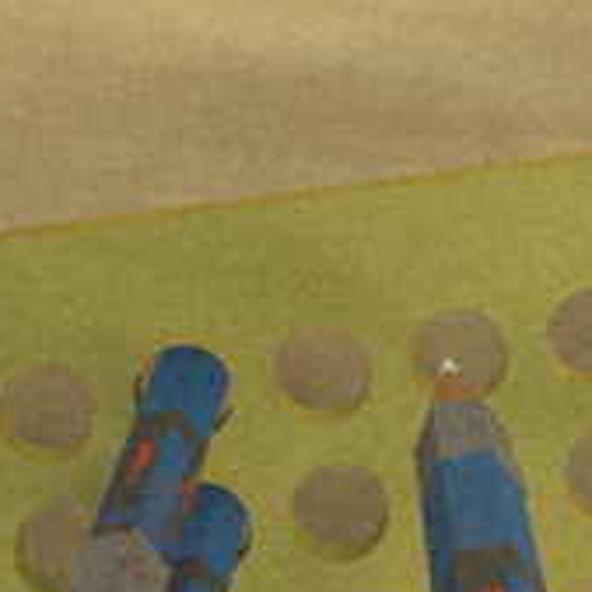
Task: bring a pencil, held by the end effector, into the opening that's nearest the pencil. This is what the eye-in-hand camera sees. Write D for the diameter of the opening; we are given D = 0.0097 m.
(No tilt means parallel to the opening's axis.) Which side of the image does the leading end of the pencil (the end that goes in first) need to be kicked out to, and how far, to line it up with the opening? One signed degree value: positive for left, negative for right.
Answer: -4°
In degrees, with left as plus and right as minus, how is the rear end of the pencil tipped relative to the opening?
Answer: -4°
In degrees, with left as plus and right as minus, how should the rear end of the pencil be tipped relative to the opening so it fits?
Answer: +4°
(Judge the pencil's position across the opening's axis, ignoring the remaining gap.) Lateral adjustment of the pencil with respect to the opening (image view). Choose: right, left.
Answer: Right
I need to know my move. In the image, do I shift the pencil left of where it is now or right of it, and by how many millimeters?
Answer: Right of it, 1.1 mm
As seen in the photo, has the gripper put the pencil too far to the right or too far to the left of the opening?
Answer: It has put it too far to the left.
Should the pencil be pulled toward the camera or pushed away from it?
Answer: pushed
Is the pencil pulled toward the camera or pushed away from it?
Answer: pulled
